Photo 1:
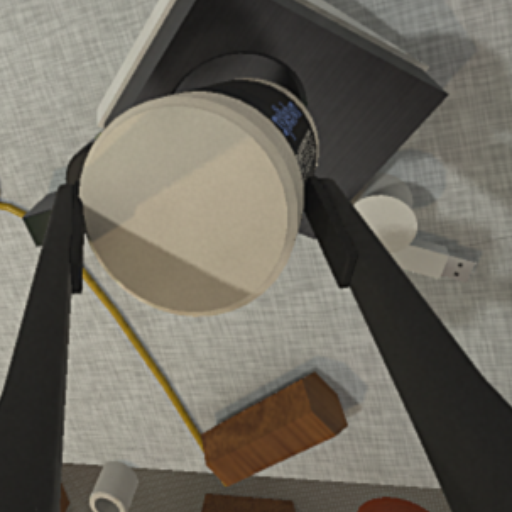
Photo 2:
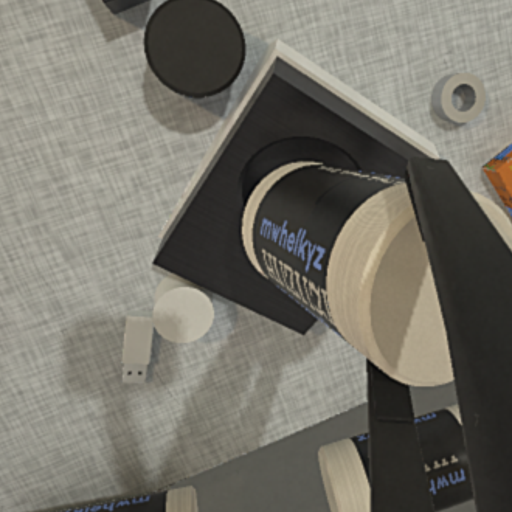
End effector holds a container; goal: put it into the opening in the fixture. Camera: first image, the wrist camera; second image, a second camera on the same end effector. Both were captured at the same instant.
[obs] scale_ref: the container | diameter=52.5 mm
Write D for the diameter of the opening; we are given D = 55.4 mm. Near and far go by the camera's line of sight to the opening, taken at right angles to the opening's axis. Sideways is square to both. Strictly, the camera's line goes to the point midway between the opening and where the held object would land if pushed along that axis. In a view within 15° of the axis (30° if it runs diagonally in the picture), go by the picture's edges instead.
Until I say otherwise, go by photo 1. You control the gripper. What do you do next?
Tilt the container's back end 12° right and 31° away from the camera, pivoting on its leading end. Then guide it straight in.
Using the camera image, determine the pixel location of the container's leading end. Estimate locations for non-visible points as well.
(246, 146)
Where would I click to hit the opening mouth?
(235, 116)
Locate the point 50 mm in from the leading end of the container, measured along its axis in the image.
(220, 171)
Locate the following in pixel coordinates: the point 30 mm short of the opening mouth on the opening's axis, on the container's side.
(250, 157)
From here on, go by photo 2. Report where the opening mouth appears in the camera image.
(302, 196)
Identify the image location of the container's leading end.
(301, 224)
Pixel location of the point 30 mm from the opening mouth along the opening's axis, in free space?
(300, 234)
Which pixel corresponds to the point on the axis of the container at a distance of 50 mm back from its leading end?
(360, 251)
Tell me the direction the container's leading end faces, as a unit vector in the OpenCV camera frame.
[-0.44, -0.17, 0.88]
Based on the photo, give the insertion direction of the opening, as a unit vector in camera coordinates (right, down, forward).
[-0.01, -0.54, 0.84]
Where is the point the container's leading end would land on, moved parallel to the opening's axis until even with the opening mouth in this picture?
(302, 196)
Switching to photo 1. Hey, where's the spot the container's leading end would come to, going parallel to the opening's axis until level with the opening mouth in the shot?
(235, 116)
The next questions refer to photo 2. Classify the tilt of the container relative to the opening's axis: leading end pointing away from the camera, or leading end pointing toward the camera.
Away
